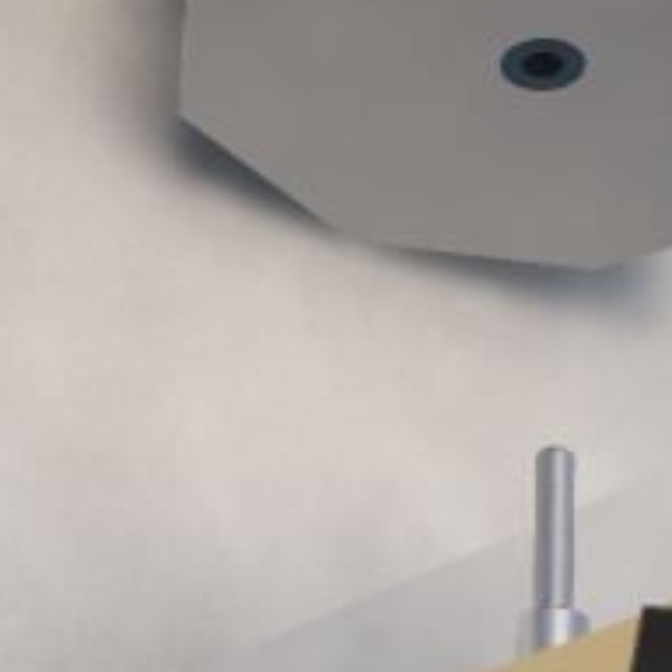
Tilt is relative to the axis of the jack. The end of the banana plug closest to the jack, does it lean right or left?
It leans right.
